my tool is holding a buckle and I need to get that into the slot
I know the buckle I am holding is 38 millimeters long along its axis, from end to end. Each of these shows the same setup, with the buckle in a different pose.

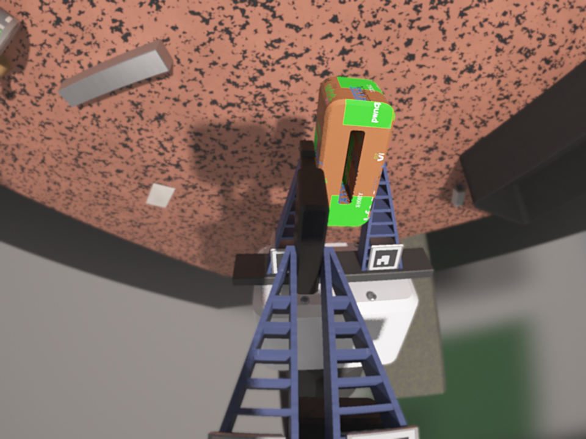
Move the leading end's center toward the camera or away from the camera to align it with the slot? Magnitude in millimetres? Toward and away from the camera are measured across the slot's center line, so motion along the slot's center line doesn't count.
away, 5.1 mm
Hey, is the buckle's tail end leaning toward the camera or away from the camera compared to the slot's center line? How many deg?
0°
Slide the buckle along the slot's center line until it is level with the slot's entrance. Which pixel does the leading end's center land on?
(303, 166)
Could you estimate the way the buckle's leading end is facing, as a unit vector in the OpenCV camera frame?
[-0.02, -0.69, 0.73]
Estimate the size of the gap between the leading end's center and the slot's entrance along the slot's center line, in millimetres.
6.2 mm

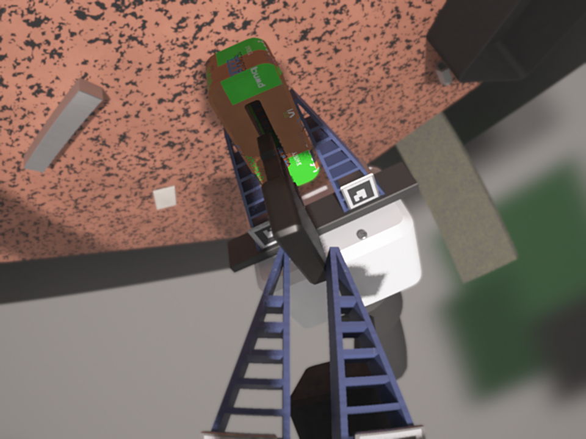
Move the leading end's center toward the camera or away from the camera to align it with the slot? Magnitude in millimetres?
toward, 3.0 mm
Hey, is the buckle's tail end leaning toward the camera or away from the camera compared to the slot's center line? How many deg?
away, 3°
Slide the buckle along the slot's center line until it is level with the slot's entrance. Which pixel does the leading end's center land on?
(272, 144)
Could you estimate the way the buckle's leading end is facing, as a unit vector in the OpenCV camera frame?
[-0.23, -0.80, 0.55]
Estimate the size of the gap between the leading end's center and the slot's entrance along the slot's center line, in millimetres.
11.3 mm

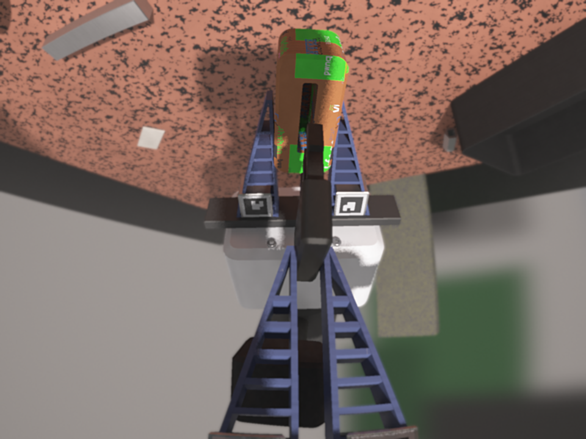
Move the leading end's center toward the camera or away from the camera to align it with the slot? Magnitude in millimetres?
away, 4.1 mm
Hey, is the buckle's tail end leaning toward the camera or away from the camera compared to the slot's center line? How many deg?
away, 11°
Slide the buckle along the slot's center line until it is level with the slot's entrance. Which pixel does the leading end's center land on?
(307, 112)
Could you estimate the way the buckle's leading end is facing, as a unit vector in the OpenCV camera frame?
[0.03, -0.91, 0.42]
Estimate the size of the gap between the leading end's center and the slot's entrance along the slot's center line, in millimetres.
23.2 mm

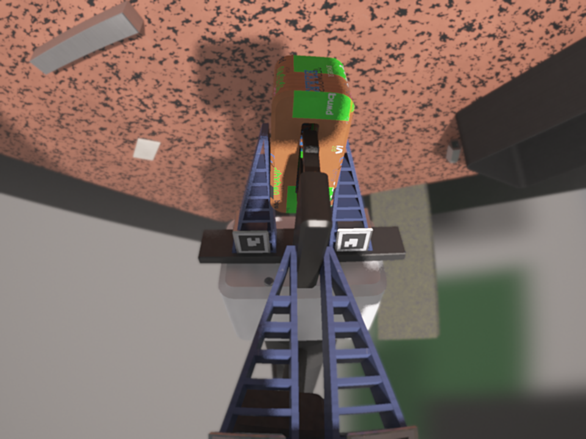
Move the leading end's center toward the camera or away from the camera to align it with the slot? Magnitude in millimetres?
0.0 mm
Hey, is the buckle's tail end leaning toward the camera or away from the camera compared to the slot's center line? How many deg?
0°
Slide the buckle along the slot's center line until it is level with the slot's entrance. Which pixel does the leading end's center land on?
(306, 162)
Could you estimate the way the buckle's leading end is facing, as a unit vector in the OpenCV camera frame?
[0.00, -0.81, 0.58]
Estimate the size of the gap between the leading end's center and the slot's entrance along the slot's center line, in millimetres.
0.8 mm

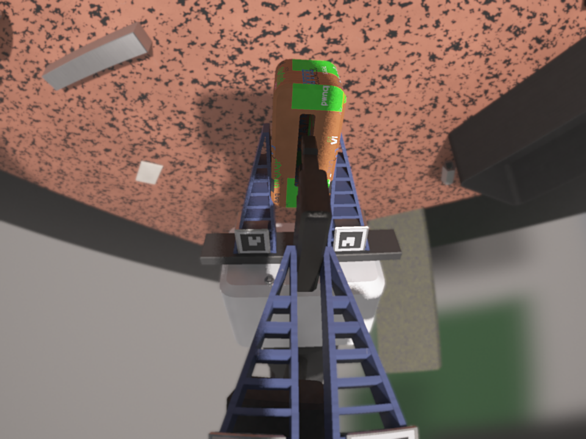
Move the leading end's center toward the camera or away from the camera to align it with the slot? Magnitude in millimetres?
away, 0.2 mm
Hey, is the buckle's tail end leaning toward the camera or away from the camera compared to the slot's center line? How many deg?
0°
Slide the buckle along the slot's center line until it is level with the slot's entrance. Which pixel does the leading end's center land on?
(304, 153)
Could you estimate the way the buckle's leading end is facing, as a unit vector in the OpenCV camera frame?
[-0.01, -0.74, 0.67]
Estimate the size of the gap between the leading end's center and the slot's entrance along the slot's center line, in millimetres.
10.8 mm

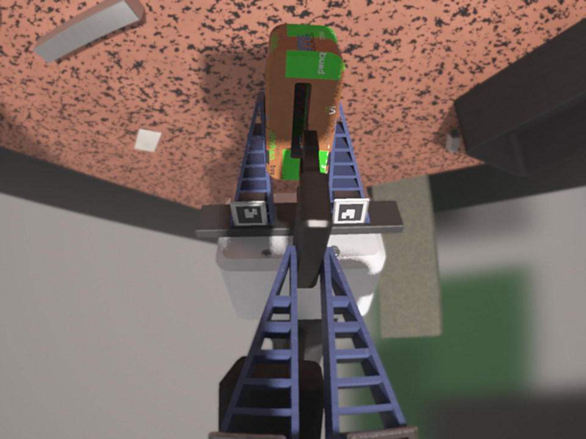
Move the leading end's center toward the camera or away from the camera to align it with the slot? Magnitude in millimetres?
toward, 7.8 mm
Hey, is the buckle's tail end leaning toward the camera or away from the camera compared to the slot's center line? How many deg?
0°
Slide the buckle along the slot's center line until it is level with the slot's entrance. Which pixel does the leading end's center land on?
(305, 140)
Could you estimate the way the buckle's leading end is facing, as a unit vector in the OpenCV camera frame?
[0.00, -0.81, 0.58]
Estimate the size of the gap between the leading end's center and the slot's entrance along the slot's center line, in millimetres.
12.6 mm

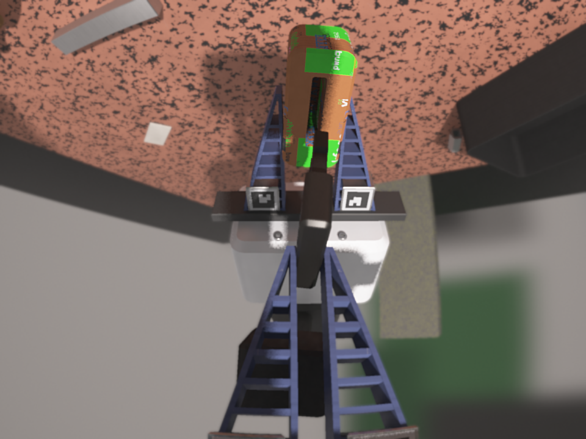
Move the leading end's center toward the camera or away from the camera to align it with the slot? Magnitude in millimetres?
toward, 2.6 mm
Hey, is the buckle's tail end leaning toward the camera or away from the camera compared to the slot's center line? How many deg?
toward, 1°
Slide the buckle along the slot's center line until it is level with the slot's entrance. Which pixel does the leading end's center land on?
(314, 119)
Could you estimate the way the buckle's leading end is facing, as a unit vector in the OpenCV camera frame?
[0.10, -0.81, 0.58]
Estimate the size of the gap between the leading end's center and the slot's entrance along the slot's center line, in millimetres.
25.7 mm

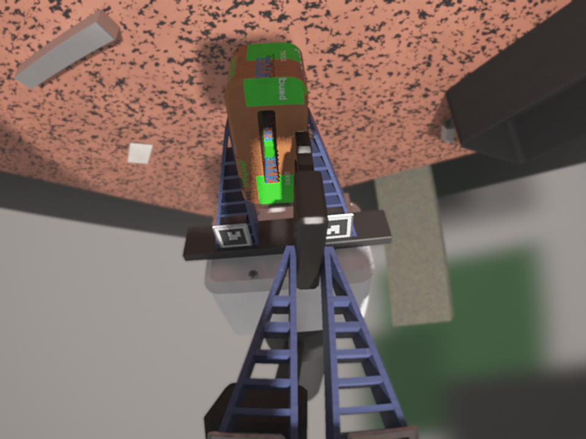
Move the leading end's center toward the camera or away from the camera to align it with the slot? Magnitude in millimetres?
toward, 5.3 mm
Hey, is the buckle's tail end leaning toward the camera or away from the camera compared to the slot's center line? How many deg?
toward, 3°
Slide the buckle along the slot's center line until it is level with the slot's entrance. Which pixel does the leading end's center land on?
(300, 159)
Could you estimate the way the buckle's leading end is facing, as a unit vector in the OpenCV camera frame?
[-0.05, -0.79, 0.61]
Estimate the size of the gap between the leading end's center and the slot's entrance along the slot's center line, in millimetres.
3.0 mm
